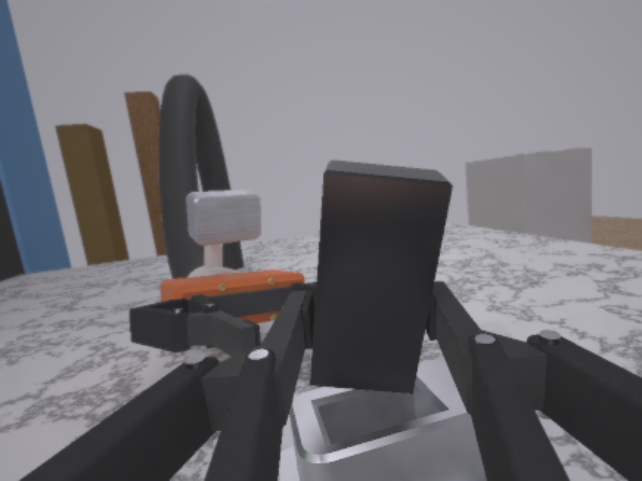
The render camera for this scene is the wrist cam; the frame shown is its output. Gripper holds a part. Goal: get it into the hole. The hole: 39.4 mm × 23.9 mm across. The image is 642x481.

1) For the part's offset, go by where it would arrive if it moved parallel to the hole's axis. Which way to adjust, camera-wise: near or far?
Near.

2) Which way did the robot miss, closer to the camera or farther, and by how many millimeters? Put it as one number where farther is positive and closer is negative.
+4.9 mm

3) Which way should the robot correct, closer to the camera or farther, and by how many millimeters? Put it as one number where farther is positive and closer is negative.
-4.9 mm

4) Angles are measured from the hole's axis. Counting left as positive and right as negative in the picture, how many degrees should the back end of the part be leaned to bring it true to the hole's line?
11°

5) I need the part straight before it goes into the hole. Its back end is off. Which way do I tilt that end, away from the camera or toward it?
Away from the camera.

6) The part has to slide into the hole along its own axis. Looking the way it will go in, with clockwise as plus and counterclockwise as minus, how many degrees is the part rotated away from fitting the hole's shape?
+17°

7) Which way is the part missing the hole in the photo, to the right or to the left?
It's missing it to the left.
